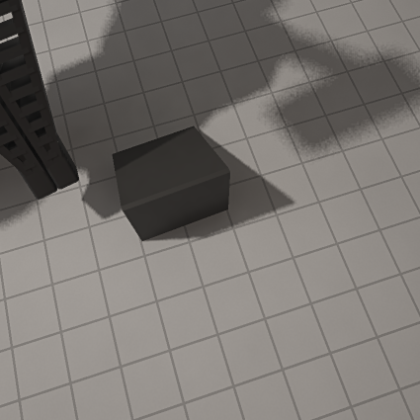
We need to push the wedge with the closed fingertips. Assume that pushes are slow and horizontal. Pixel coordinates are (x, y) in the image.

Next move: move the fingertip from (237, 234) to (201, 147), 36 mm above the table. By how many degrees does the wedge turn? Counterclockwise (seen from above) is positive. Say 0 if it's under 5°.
46
